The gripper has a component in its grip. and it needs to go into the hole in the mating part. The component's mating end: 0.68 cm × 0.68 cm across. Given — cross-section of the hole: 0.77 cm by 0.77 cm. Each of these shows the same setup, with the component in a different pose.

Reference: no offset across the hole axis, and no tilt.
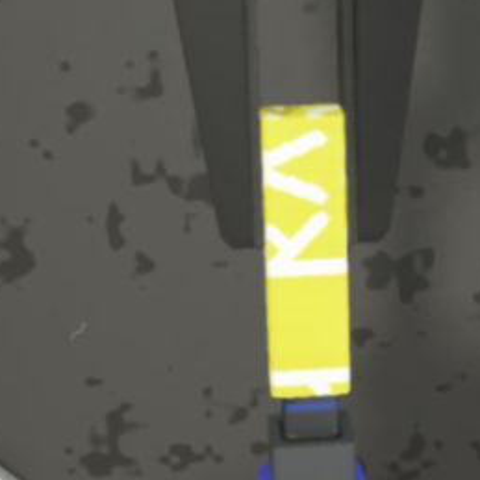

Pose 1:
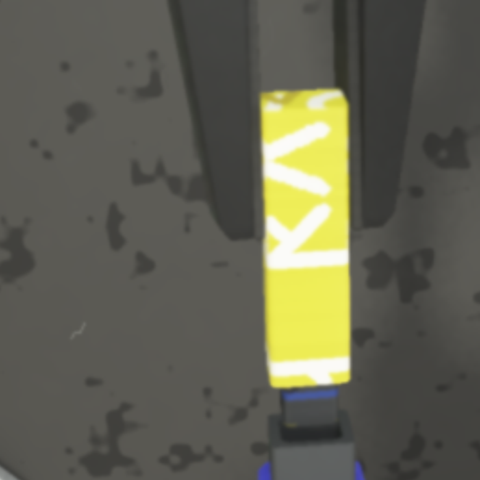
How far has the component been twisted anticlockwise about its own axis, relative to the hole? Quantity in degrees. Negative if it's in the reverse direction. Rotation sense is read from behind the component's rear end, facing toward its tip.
2

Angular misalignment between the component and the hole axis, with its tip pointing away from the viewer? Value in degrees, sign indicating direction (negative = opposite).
5

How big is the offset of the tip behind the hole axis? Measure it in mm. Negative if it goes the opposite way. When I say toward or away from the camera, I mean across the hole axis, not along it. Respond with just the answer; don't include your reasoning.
-1.4
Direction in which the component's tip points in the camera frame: [0.00, 0.93, 0.37]

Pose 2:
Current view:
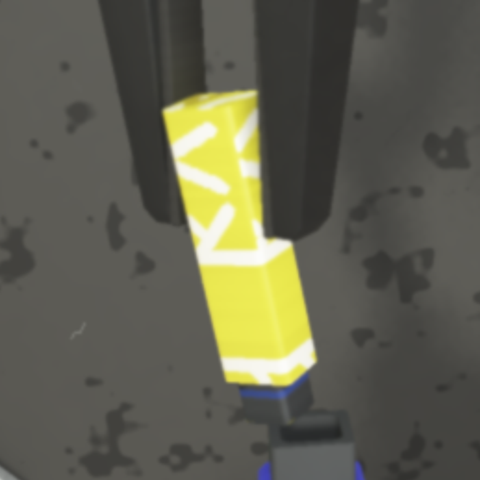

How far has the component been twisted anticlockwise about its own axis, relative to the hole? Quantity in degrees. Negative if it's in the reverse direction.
-35

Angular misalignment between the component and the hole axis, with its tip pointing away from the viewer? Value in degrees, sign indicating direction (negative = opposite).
1

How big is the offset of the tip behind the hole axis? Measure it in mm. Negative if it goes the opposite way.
-0.5
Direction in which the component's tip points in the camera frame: [0.18, 0.94, 0.30]

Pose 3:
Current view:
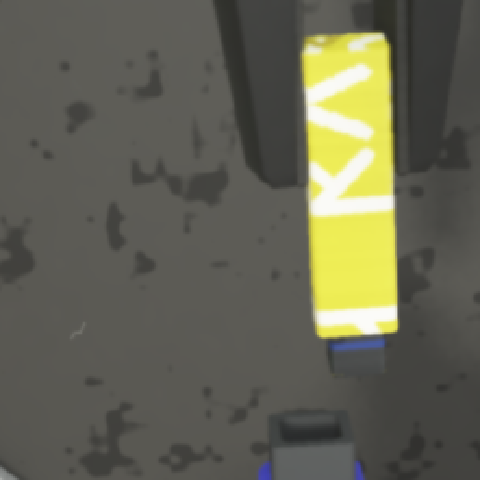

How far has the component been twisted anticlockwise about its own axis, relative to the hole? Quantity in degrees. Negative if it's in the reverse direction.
0

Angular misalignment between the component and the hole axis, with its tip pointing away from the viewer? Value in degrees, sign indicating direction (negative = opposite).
6

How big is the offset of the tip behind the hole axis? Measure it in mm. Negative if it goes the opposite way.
-2.2
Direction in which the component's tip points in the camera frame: [0.03, 0.93, 0.37]

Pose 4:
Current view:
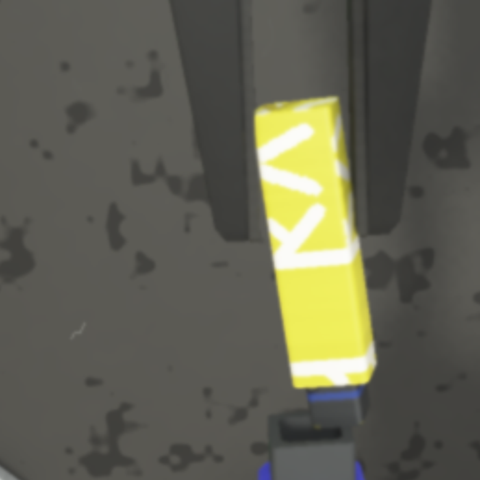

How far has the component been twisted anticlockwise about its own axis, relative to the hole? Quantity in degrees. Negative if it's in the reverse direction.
-16

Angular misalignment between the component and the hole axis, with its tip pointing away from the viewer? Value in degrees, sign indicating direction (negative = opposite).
-2

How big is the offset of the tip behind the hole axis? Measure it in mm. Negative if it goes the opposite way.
1.9
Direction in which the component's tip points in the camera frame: [0.13, 0.96, 0.25]

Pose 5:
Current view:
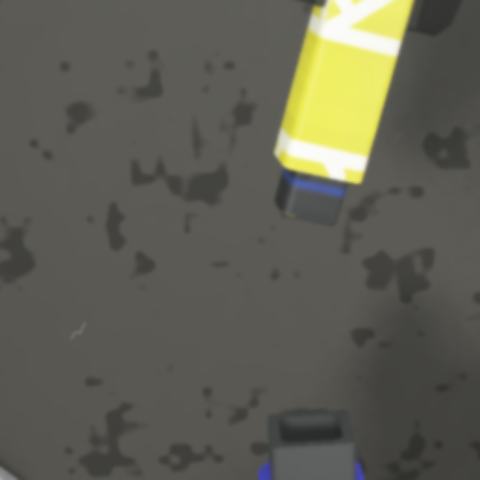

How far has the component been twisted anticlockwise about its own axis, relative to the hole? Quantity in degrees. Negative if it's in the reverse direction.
8

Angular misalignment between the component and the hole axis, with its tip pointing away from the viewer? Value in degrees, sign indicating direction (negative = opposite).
-2

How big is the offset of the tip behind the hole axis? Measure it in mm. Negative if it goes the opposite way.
-1.4
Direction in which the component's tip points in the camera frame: [-0.27, 0.94, 0.22]

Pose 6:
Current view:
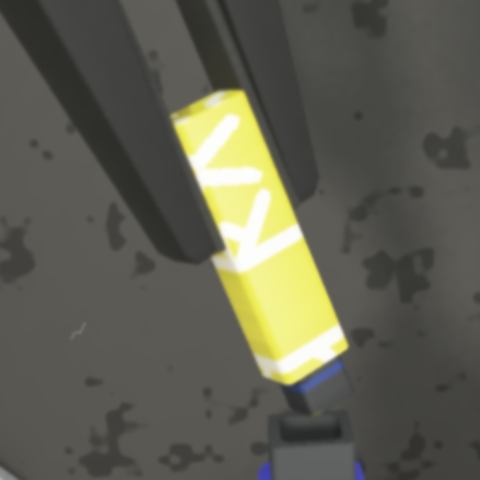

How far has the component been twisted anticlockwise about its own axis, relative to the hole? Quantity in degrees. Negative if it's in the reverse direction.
27

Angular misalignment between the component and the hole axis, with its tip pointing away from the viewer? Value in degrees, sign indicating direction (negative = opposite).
2

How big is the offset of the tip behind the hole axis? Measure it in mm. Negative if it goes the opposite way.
1.1
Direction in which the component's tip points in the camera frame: [0.35, 0.89, 0.31]

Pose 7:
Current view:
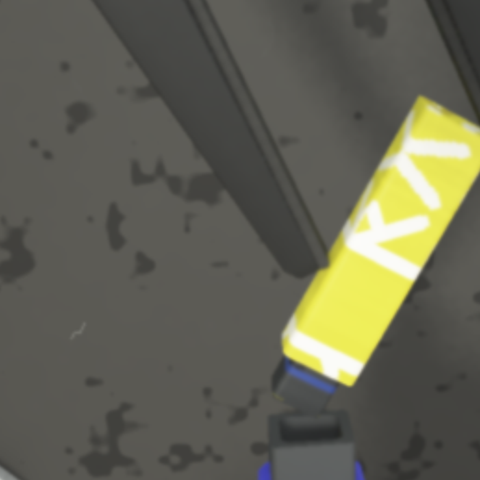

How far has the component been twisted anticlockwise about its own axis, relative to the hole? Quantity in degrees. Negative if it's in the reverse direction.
-2

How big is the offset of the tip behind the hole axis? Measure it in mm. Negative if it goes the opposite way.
-0.1
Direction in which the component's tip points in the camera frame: [-0.49, 0.84, 0.21]
